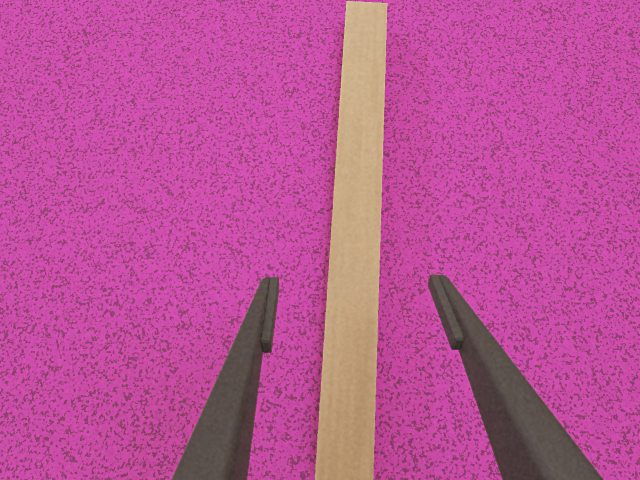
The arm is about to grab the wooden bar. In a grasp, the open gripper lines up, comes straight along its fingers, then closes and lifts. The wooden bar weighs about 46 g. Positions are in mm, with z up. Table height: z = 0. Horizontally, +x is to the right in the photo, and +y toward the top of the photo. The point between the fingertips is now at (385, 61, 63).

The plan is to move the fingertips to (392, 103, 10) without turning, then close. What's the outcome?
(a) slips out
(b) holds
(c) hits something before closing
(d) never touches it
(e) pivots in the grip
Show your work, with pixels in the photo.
Open fingertips: (309, 210) and (404, 209)
Their height above the table: 10 mm
Way in: clear.
The fingers overlap it by 11 mm from their tips.
Width at the pads: 22 mm
Once gripped, the pads press on it about 5° from head-on.
Weight: about 46 g
Center of mass: (355, 205)
The pads can hold that.
Answer: b

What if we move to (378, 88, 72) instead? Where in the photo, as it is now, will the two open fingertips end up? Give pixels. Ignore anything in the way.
(255, 189) and (406, 187)

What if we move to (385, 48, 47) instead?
(284, 327) and (417, 325)

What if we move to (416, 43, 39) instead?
(373, 342) and (500, 340)

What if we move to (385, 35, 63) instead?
(276, 371) and (434, 369)
